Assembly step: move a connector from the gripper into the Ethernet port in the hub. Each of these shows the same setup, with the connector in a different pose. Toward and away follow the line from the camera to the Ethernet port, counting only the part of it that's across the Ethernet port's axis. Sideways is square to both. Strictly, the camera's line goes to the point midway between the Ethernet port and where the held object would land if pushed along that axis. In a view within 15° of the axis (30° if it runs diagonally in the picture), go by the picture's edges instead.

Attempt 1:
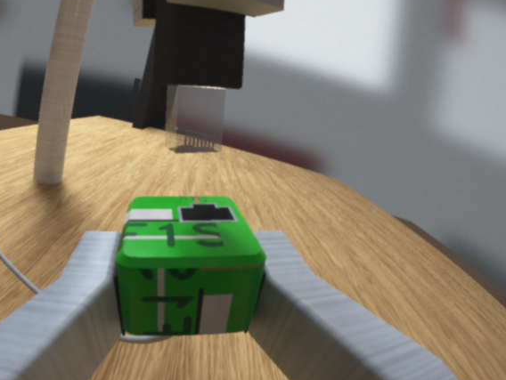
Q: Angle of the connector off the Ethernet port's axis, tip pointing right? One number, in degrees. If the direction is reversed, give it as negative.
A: -2

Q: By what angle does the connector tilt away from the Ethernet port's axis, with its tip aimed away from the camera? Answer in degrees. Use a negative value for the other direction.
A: 0

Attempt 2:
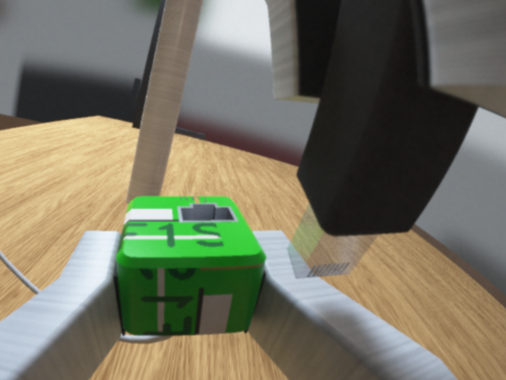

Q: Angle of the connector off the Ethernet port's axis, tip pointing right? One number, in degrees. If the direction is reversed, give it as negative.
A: -8

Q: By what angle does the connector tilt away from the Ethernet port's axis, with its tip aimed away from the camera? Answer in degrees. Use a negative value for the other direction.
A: 19

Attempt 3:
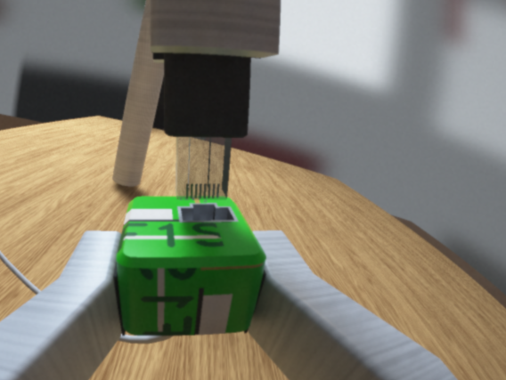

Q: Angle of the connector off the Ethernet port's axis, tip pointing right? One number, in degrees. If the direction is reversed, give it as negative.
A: 0

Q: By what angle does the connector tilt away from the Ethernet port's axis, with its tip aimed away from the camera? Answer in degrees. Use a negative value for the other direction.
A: 0

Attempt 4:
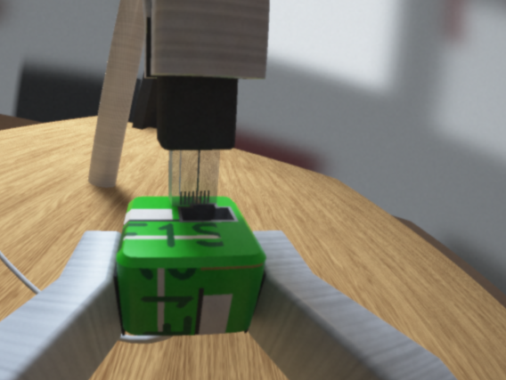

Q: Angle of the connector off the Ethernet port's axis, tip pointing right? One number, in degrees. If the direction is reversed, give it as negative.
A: 0

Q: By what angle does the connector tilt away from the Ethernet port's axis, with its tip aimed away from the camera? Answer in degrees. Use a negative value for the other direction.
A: 0

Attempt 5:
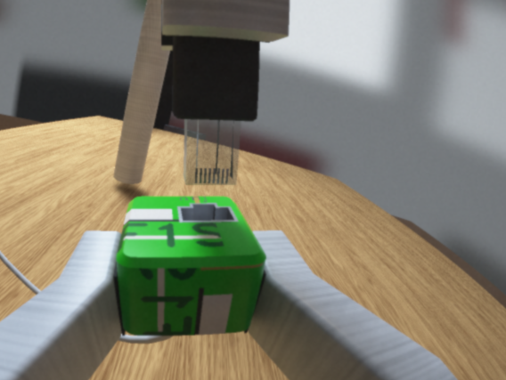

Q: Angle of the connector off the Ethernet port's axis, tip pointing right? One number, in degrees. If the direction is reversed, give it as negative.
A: 0

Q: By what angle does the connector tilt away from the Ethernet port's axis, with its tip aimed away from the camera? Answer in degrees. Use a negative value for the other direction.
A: 0

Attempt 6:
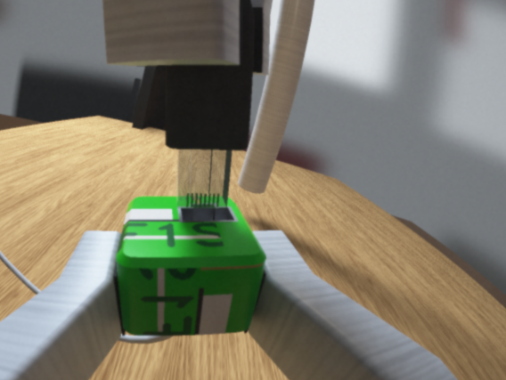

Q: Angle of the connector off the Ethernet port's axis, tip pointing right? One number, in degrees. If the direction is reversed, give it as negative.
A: 0

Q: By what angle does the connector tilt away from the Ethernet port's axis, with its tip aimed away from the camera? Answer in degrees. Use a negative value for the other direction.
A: 2

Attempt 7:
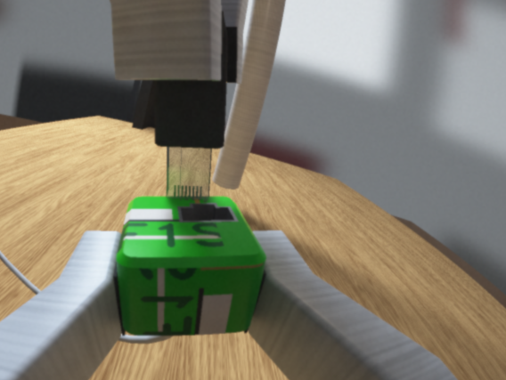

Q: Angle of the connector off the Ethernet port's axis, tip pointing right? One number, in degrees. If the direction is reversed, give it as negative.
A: 0

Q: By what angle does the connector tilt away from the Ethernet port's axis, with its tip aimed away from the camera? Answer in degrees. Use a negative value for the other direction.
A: 0

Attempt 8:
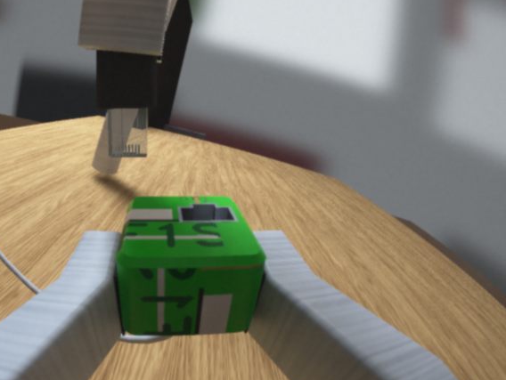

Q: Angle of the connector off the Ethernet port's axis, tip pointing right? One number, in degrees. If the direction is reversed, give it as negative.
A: 0

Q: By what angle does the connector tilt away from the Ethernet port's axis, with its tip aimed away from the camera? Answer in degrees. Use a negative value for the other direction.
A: -2
